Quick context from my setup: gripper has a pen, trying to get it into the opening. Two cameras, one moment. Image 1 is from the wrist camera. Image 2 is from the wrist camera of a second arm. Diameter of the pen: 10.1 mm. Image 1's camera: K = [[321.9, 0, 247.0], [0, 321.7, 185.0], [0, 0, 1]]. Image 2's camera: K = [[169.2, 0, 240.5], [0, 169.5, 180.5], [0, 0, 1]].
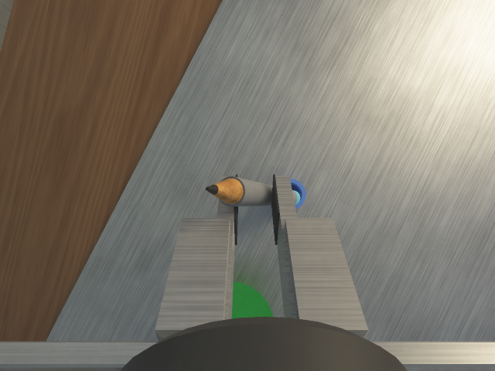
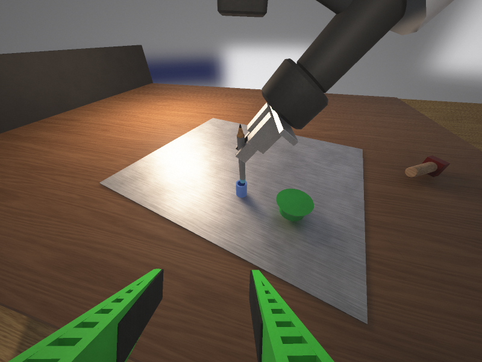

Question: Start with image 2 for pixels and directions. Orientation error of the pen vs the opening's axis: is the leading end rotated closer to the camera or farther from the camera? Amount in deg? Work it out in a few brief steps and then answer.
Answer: If it were straight, the pen would be seen about 49° from end-on
It's seen about 31° from end-on
Its tail end leans 49 - 31 = 18° closer to the camera, so its leading end points farther from the camera
So: farther, 18 degrees
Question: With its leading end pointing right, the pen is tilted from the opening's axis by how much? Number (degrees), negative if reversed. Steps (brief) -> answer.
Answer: Leading end at (242, 181)
50 mm back along its center line: (242, 165)
If it were straight, that would be at (242, 158)
The difference has a component of 0.9 px left
At about 0.61 px/mm, that's 0.9 / 0.61 = 1.5 mm
Its tail end leans asin(1.5 / 50) = 2° that way, so its leading end points right
So: 2
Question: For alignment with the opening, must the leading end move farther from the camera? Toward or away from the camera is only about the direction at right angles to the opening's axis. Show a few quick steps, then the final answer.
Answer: Leading end at (242, 181), opening at (241, 183)
Gap along the axis ≈ 3.6 mm
Pushed straight in, it lands at (242, 182)
Its miss has a component of 0.5 px farther from the camera
Scale that way ≈ 0.35 px/mm
Offset = 0.5 / 0.35 = 1.4 mm
So: no
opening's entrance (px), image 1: (290, 194)
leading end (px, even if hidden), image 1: (293, 197)
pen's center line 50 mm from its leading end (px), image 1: (275, 196)
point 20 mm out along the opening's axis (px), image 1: (294, 194)
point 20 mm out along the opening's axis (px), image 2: (241, 174)
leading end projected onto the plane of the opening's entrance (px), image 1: (292, 197)
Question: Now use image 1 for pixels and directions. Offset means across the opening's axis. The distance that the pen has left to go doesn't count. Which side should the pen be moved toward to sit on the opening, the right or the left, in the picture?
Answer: left
